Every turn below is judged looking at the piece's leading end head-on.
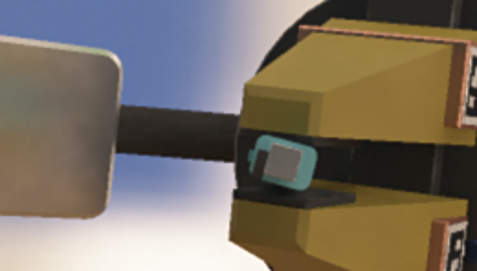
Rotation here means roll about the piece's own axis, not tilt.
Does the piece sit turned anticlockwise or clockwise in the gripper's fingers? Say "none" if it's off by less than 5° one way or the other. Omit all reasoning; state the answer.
Clockwise
